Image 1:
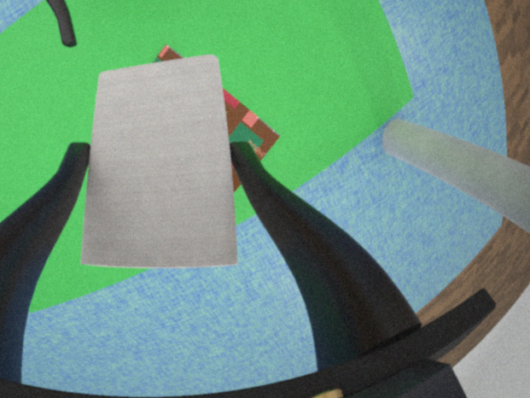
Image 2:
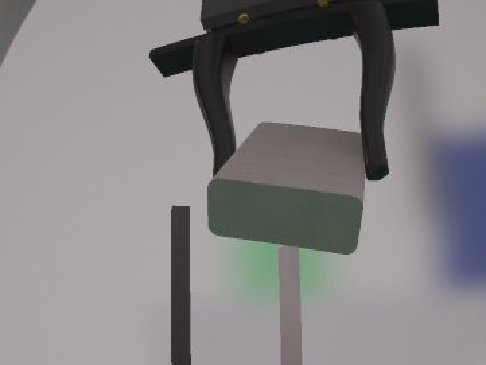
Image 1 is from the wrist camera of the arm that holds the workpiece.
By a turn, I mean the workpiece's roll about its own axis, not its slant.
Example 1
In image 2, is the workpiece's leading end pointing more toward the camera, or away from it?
toward

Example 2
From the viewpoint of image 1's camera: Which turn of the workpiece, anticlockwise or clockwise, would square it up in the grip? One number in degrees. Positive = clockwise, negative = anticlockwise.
16.2

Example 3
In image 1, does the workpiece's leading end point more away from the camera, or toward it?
away

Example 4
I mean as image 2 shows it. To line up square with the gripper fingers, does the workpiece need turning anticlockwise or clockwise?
anticlockwise

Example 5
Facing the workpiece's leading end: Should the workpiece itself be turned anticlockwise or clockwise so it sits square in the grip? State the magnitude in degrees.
anticlockwise, 16.2°

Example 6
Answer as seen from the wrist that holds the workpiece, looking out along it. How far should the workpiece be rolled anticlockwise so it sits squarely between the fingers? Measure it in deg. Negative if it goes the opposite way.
-16.2
